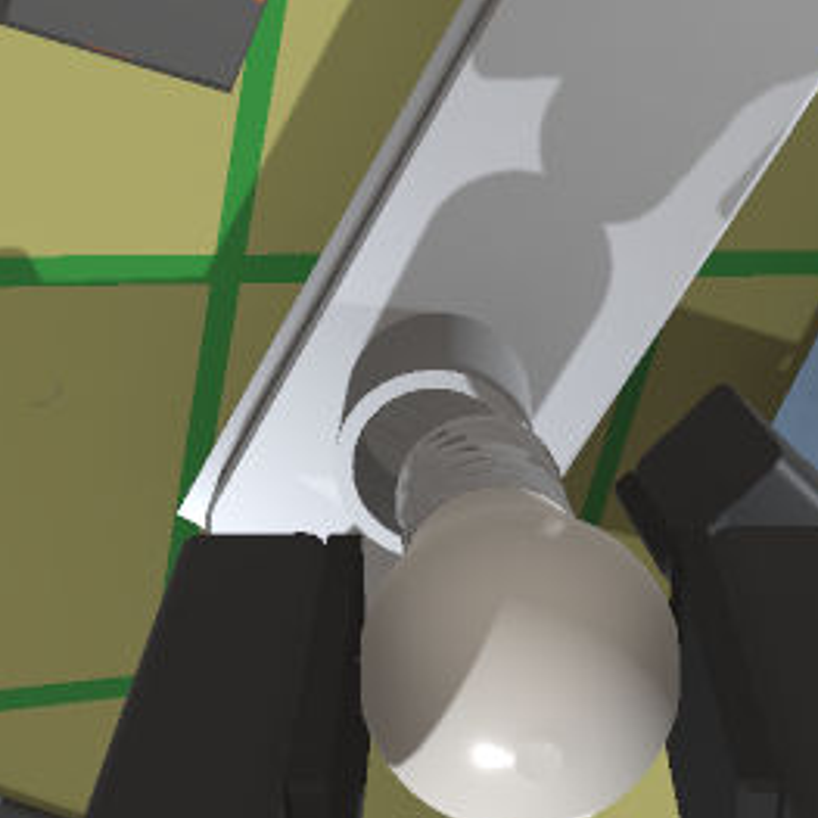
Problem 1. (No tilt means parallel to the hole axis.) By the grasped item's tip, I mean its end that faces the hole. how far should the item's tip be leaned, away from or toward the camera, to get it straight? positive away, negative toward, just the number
+5°

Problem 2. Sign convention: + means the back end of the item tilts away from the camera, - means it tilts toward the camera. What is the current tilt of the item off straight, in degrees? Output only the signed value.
+5

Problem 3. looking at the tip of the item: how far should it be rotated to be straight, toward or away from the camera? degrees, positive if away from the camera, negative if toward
+5°

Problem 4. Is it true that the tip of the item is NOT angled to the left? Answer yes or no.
no

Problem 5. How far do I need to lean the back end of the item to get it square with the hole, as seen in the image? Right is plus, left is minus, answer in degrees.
-6°

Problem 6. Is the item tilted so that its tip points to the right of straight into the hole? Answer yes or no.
no

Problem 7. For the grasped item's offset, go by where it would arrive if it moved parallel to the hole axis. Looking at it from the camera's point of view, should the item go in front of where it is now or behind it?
behind

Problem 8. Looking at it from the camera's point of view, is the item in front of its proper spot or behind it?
front

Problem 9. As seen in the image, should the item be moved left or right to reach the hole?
Left

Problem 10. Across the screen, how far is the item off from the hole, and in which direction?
3.7 mm to the right

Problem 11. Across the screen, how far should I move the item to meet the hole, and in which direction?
3.7 mm to the left
